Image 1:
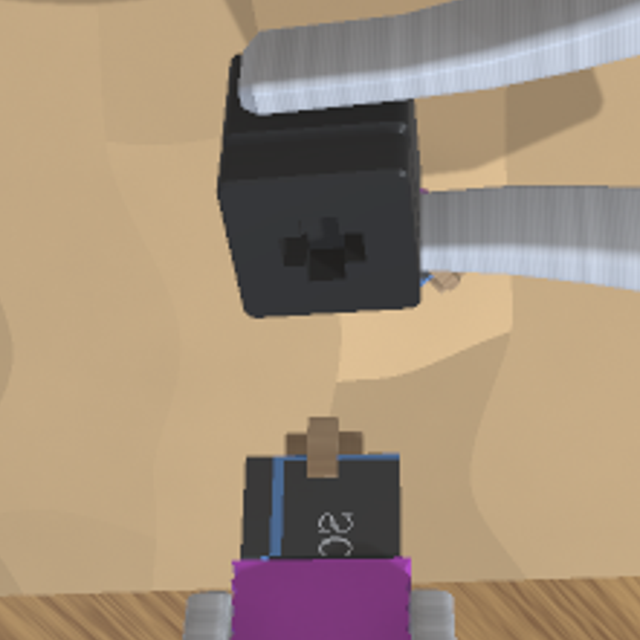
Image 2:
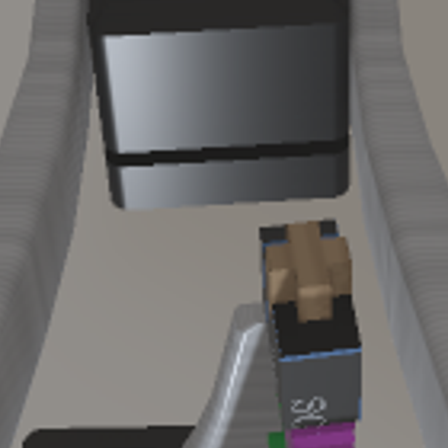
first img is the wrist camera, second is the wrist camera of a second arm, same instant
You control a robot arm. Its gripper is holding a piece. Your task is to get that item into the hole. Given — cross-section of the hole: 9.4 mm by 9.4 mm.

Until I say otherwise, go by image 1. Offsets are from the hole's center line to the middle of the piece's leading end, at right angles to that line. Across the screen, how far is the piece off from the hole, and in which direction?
1 mm to the right
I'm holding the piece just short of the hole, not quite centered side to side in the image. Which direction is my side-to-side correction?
Leftward.
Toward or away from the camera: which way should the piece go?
Toward the camera
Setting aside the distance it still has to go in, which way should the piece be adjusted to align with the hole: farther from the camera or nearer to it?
Nearer
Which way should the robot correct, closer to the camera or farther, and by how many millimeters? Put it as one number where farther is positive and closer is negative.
-7 mm
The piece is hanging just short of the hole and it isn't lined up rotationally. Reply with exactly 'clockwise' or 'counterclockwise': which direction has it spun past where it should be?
clockwise
